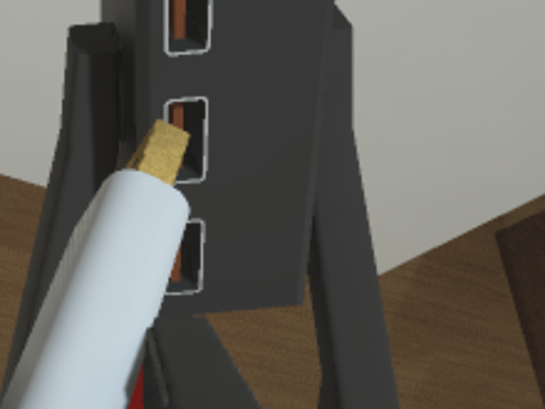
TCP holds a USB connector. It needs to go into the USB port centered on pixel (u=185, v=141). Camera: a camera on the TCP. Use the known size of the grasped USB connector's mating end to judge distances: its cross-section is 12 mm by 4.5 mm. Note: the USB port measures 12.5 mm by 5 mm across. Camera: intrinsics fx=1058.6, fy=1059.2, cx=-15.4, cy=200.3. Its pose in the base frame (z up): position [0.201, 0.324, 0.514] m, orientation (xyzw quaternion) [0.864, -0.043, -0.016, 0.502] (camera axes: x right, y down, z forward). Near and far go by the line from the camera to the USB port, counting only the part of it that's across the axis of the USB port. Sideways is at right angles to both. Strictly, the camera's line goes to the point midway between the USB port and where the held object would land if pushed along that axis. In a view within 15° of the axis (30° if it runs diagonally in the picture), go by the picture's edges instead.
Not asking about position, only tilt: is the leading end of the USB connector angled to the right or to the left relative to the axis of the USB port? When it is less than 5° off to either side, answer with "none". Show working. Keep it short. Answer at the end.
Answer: Leading end at (153, 156)
30 mm back along its center line: (87, 338)
If it were straight, that would be at (206, 312)
The difference has a component of 122.8 px to the left
At about 9.77 px/mm, that's 122.8 / 9.77 = 12.6 mm
Its rear end leans asin(12.6 / 30) = 25° that way, so its leading end points to the right
Answer: Right
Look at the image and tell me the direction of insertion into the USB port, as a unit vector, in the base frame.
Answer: [-0.07, -0.44, -0.89]
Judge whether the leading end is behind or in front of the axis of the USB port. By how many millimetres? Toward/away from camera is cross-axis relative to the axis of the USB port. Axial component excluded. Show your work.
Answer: Leading end at (153, 156), USB port at (185, 141)
Gap along the axis ≈ 10.5 mm
Pushed straight in, it lands at (139, 114)
Its miss has a component of 40.9 px toward the viewer
Scale that way ≈ 6.36 px/mm
Offset = 40.9 / 6.36 = 6.4 mm
Answer: 6.4 mm in front
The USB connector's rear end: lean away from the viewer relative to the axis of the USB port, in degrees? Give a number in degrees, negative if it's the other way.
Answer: 1
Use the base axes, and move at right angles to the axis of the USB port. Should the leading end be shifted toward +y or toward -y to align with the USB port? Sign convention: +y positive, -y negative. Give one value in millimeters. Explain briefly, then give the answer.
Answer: Move to the right ≈ 4.5 mm, along [0.95, 0.24, -0.19]
Move away from the viewer ≈ 6.4 mm, along [0.30, -0.87, 0.40]
y: 4.5 × 0.24 + 6.4 × -0.87 = -4.5 mm
Answer: -4.5
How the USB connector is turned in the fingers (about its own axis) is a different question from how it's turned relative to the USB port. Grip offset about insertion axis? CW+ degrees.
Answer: +23°
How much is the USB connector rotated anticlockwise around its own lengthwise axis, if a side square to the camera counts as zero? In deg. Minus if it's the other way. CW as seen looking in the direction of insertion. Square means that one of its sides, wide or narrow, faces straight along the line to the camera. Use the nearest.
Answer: -10
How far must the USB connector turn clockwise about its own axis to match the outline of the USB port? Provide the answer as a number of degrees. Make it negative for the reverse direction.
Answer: -25
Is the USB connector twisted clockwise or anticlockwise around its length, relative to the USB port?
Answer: Clockwise
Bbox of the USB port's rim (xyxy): [166, 98, 205, 182]
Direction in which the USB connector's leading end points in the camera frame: [0.34, -0.66, 0.67]
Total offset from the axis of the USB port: 7.8 mm
